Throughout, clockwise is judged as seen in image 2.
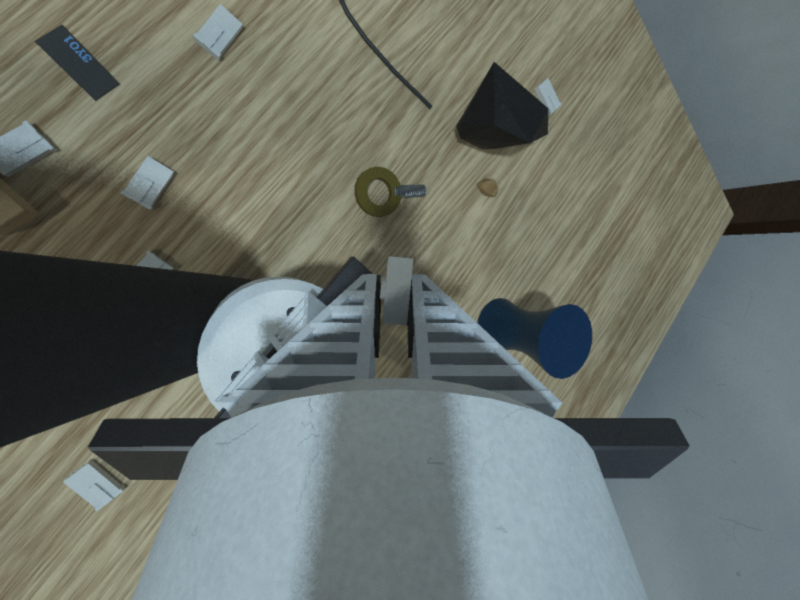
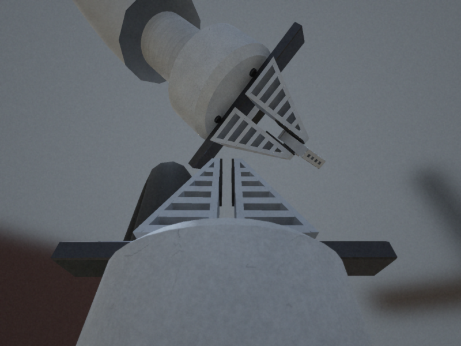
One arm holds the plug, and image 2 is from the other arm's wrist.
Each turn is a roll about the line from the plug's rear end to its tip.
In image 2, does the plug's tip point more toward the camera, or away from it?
toward

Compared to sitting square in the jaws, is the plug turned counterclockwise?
yes

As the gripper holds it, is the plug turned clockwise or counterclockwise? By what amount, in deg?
5° counterclockwise
